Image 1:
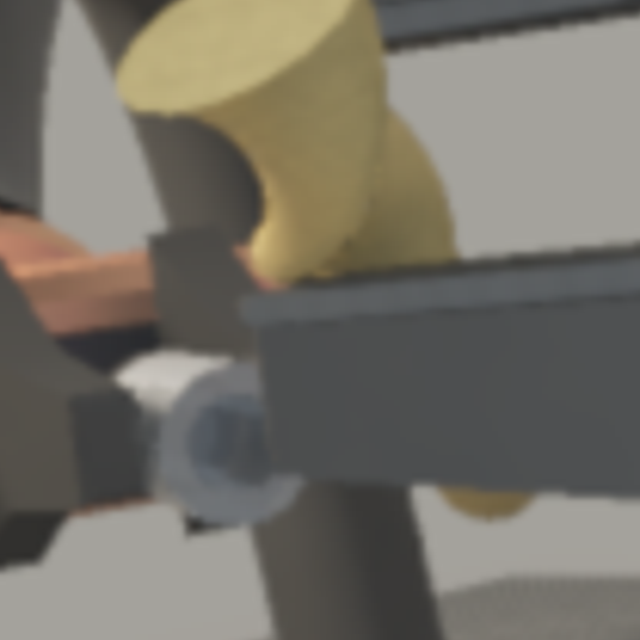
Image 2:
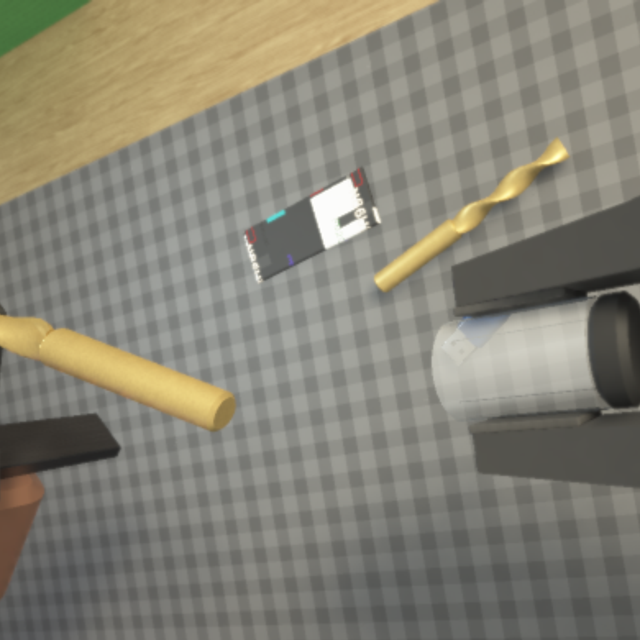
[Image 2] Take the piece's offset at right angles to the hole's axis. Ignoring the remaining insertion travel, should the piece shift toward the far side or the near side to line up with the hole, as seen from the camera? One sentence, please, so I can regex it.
It should shift toward the far side.

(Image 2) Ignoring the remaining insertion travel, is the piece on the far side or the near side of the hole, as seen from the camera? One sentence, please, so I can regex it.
It is on the near side.

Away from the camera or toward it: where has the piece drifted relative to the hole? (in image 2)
Toward it

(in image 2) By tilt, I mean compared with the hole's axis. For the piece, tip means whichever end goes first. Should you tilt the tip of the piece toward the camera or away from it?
toward

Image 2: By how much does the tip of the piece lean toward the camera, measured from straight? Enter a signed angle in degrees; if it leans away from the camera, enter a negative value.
-21°

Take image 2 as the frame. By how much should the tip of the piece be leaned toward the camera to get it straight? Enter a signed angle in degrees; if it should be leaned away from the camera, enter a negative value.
21°

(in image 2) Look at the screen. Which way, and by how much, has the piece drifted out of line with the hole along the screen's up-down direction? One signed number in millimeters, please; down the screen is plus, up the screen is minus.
+2.6 mm

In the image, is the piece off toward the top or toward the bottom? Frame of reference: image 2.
Bottom

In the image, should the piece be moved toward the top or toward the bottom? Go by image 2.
Top

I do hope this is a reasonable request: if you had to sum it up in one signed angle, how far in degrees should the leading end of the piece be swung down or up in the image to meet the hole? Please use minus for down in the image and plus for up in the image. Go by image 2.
+27°

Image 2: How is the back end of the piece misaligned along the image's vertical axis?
Tilted up

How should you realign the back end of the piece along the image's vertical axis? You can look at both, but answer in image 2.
Tilt it down
